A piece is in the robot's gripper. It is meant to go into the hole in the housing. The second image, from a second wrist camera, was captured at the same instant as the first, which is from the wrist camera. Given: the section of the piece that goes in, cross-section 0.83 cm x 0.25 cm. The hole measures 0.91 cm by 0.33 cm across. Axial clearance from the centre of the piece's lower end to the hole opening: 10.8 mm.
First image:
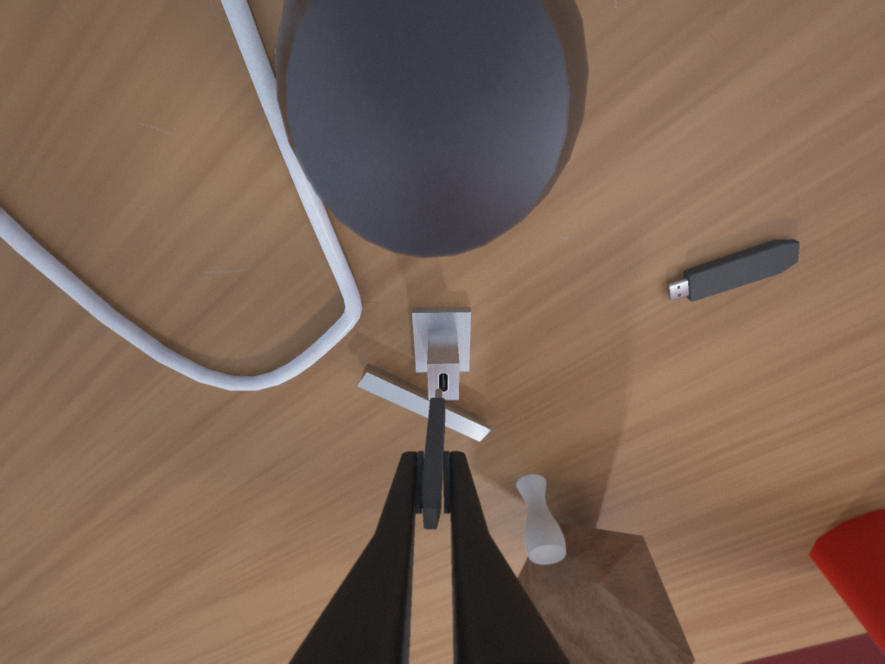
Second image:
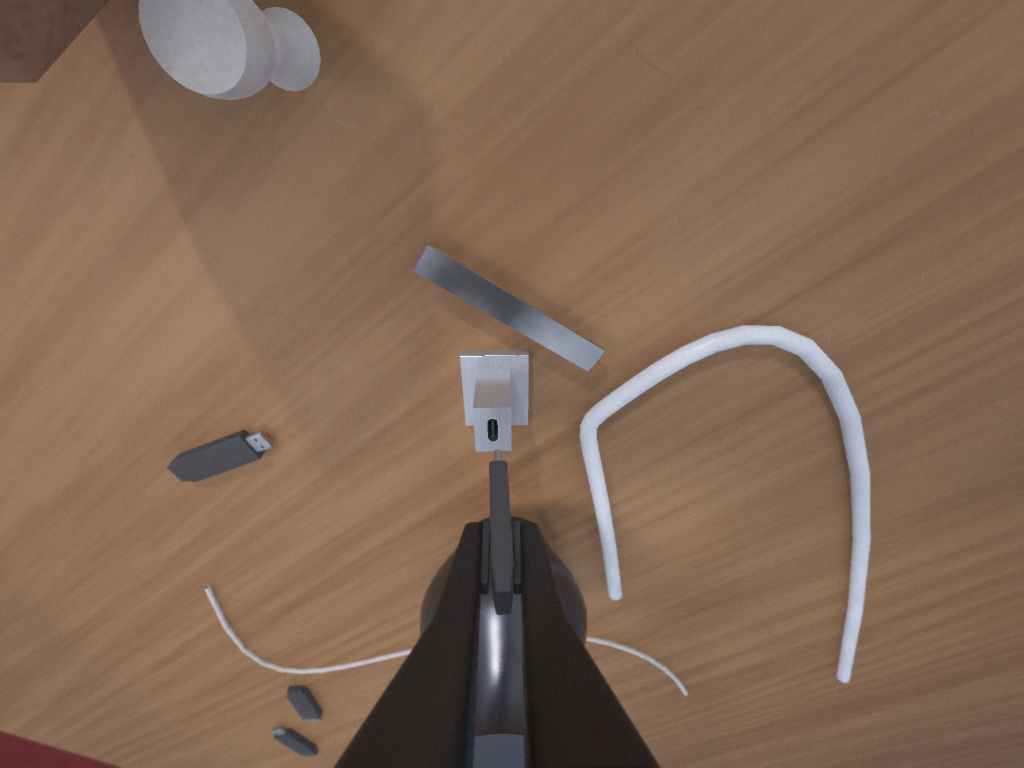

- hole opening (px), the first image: [443, 382]
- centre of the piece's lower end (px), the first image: [438, 397]
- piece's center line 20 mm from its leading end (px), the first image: [435, 441]
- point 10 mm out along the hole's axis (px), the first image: [443, 400]
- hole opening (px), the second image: [492, 430]
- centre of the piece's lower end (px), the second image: [497, 459]
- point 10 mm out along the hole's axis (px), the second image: [491, 451]
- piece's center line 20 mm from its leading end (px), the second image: [499, 511]
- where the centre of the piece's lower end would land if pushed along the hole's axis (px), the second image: [498, 436]
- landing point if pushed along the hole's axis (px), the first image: [438, 377]
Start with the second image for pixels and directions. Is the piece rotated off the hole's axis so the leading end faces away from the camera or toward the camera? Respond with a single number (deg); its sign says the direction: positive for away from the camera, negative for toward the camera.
-1
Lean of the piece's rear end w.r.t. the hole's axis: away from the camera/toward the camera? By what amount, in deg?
1 deg away
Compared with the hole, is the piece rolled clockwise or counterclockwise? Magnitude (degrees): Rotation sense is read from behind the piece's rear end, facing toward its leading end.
1 deg clockwise
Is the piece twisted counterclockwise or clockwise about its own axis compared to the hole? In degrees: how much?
1 deg clockwise
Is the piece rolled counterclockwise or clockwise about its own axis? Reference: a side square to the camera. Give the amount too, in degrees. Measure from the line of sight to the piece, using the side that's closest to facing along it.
1 deg clockwise
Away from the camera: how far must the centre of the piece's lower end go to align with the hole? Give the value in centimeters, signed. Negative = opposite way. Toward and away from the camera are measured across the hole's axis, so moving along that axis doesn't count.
-0.24
